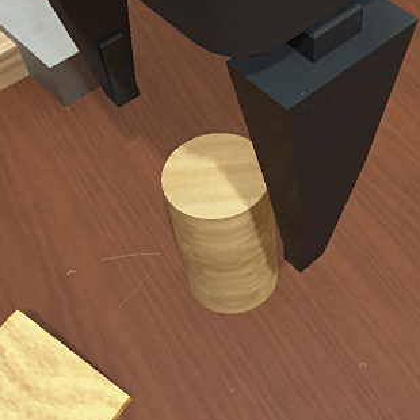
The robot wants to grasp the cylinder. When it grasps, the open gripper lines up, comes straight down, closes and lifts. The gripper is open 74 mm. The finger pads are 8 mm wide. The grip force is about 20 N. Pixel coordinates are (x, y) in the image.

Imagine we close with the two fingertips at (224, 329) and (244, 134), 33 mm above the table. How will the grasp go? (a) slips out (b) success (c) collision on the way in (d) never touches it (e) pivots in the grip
b
